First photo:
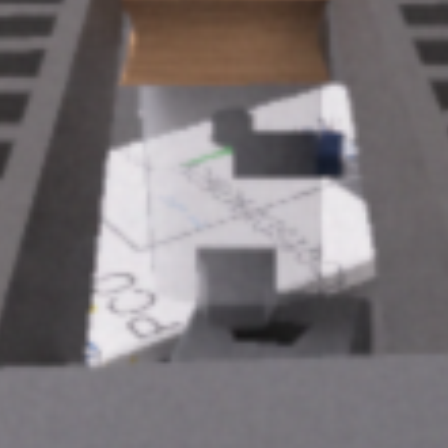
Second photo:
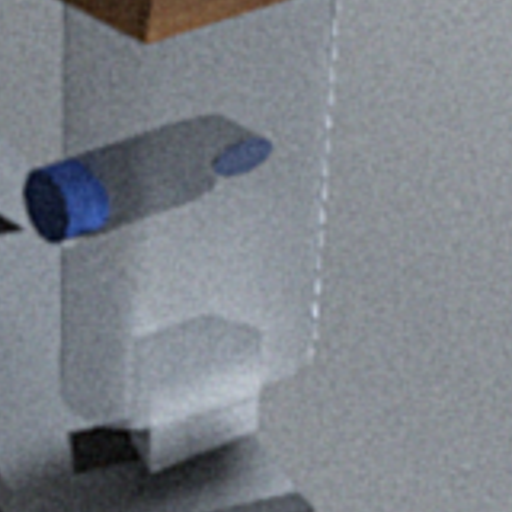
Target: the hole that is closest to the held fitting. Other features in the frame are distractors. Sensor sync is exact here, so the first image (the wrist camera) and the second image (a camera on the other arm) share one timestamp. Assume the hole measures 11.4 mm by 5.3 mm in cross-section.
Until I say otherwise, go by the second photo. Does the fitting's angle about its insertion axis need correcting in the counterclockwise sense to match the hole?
No.
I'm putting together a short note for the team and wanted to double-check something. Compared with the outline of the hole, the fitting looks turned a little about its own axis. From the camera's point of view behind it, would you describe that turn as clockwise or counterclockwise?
Counterclockwise
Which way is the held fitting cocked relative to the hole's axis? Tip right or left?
right
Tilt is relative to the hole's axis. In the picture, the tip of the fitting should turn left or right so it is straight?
left
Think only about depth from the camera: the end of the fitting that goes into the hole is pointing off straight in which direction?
Toward the camera
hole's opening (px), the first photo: (266, 332)
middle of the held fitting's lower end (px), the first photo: (237, 316)
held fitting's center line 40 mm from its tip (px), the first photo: (229, 47)
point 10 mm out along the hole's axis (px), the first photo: (263, 262)
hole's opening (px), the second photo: (124, 441)
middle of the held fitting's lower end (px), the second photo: (185, 440)
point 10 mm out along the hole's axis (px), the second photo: (139, 339)
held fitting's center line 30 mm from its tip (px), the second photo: (198, 94)
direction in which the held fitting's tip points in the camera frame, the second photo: [0.06, 0.82, 0.57]
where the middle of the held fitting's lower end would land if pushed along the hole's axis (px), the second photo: (184, 446)
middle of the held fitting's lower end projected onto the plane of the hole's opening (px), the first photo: (237, 320)
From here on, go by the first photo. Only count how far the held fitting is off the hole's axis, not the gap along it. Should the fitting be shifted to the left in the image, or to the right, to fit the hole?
It should be shifted to the right.
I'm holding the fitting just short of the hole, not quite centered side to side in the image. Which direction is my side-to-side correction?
Rightward.
